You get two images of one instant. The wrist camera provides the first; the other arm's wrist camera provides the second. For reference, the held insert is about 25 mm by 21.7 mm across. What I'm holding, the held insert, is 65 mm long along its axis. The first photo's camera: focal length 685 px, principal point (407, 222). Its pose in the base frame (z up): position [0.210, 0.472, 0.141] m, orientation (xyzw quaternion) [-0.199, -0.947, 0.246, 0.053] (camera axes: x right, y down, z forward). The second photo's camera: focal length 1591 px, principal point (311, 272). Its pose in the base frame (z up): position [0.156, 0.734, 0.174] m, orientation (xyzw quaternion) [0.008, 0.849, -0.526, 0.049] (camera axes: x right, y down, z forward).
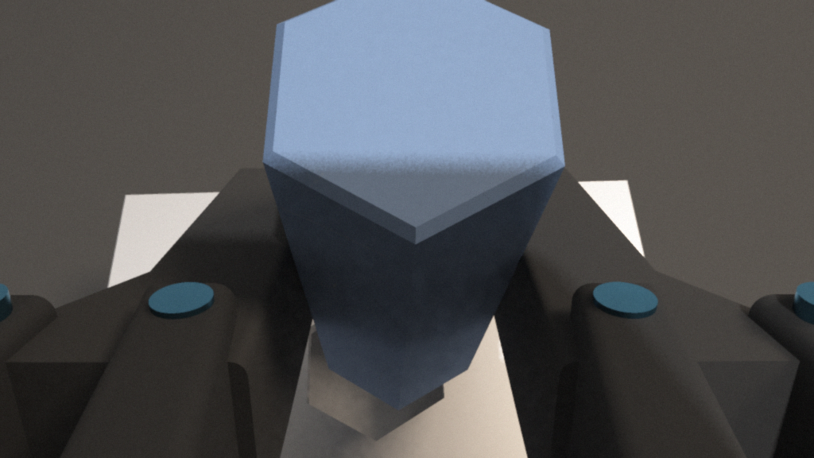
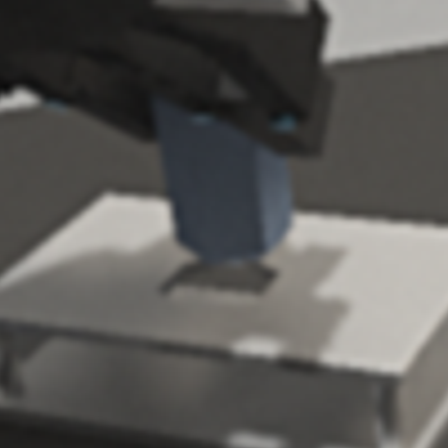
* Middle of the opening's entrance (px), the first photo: (375, 361)
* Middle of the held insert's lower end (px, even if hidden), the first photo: (398, 331)
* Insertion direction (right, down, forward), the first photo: [0.00, 0.49, 0.87]
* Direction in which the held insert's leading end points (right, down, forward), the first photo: [-0.03, 0.42, 0.91]
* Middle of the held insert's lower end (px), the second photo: (235, 237)
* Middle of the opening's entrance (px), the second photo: (219, 281)
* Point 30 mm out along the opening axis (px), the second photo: (201, 149)
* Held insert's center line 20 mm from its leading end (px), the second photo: (222, 151)
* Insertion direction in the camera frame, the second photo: [0.09, 0.89, 0.44]
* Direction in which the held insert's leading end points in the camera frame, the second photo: [0.10, 0.86, 0.51]
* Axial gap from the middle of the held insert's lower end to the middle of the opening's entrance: 9.9 mm
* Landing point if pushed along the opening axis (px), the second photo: (240, 279)
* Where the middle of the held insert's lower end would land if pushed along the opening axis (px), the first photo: (399, 351)
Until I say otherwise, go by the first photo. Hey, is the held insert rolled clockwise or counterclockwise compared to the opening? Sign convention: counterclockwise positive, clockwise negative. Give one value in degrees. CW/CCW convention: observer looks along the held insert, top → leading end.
-2
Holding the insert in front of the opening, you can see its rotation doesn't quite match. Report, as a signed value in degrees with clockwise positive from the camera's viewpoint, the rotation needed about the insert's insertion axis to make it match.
-2 degrees
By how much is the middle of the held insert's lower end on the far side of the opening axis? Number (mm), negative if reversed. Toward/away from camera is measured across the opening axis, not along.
1.4
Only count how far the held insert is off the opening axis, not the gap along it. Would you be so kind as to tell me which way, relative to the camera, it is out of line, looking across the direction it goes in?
Away from the camera
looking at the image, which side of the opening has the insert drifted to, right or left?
right
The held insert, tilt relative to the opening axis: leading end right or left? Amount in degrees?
Left, 1°
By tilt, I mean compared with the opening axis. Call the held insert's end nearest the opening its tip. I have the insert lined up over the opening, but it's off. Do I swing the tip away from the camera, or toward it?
Toward the camera.
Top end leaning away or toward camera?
toward
